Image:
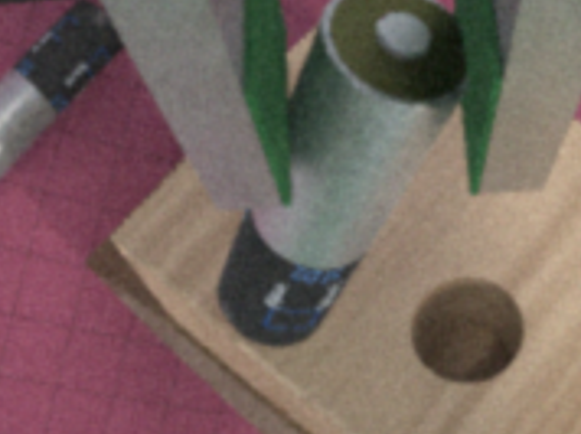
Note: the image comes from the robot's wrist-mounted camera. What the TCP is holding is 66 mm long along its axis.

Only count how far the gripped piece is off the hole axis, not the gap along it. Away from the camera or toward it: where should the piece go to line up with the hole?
Toward it

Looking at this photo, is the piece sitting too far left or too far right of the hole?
It's sitting too far left.

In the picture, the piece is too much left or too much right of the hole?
Too much left

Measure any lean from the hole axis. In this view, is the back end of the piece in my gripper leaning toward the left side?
No

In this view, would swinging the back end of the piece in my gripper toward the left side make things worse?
No
